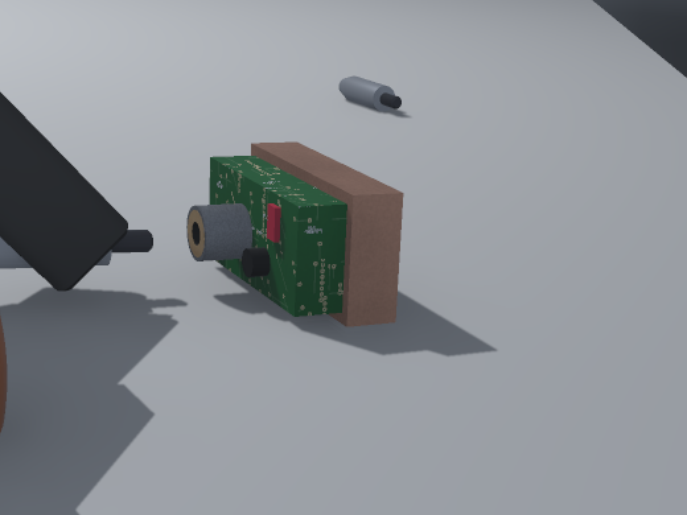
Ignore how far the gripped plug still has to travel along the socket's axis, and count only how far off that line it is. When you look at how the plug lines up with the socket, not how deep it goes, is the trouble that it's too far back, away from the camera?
Yes
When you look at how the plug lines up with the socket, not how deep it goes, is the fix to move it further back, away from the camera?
No
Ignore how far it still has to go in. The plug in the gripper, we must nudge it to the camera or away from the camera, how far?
To the camera, 3.9 mm.
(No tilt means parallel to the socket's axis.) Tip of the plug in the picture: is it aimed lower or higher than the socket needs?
lower
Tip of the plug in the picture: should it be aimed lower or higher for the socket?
higher
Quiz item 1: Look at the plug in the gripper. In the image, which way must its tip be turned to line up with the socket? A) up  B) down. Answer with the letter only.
A
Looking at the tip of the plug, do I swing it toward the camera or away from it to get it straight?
Away
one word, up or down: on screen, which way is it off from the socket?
down
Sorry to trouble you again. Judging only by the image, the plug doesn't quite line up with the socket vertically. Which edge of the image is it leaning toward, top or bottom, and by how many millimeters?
Bottom, 1.1 mm
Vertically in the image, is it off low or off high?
Low
